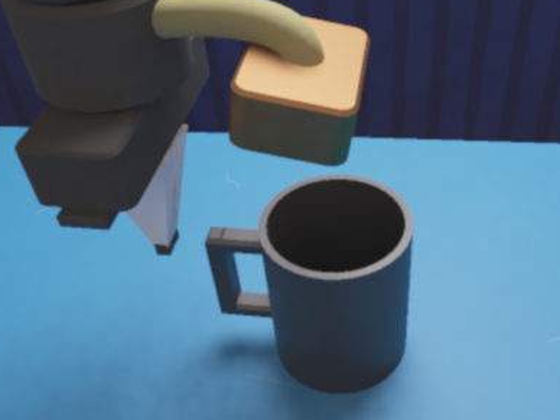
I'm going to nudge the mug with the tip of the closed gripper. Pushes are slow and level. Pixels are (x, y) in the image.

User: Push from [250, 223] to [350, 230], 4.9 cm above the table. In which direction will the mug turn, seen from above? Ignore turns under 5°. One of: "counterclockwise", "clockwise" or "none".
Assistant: clockwise

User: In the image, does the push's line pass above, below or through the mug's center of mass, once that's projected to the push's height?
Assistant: Above it

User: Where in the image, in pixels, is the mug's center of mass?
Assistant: [326, 292]
